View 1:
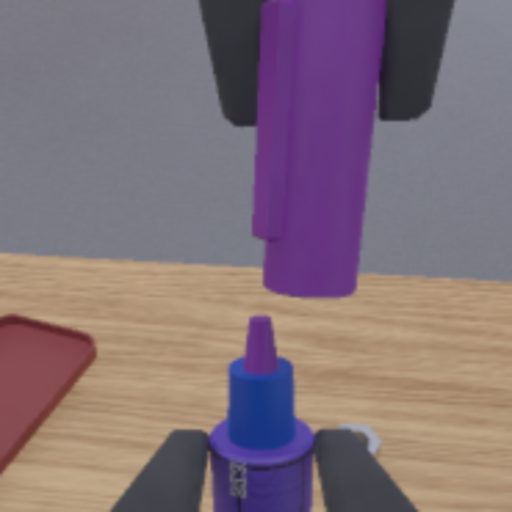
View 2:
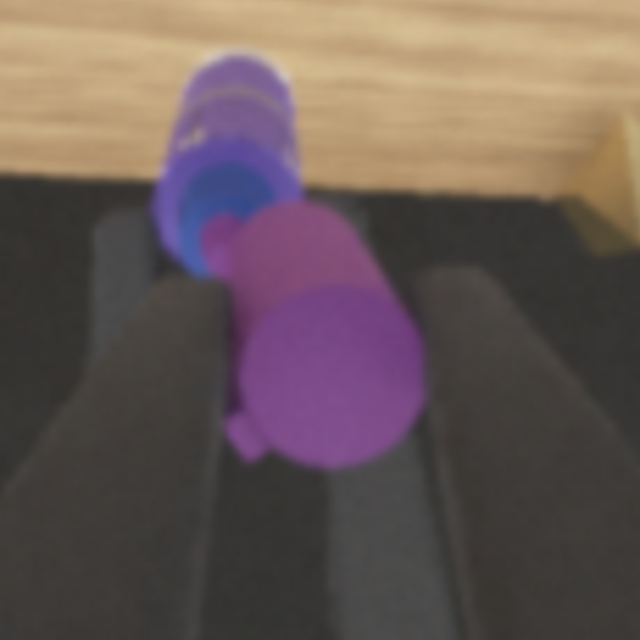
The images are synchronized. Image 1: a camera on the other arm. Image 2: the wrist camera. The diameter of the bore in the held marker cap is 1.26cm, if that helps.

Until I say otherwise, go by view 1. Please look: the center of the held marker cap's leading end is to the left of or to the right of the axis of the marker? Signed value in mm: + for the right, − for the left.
8
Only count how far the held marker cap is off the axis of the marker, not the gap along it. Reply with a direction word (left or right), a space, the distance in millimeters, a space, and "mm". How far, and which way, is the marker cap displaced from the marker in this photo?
right 8 mm
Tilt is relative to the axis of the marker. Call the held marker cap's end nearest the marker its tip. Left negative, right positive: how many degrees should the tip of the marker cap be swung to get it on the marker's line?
3°
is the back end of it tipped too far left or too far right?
right
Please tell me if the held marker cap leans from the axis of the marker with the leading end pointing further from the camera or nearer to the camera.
Nearer
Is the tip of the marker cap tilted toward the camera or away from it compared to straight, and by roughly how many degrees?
Toward the camera, 5°
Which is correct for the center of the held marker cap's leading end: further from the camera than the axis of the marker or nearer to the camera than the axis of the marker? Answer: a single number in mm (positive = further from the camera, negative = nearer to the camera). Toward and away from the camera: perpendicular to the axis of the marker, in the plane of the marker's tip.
0
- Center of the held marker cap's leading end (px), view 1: (309, 288)
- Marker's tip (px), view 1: (260, 318)
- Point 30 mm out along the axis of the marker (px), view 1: (258, 115)
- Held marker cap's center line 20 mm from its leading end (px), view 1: (319, 152)
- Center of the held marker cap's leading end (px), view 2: (295, 269)
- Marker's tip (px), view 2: (223, 262)
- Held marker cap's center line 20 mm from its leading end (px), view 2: (312, 316)
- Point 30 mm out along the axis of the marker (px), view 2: (214, 364)
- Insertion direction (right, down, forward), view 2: [-0.02, -0.29, 0.96]
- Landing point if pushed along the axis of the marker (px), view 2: (294, 256)
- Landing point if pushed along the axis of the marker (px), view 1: (308, 317)
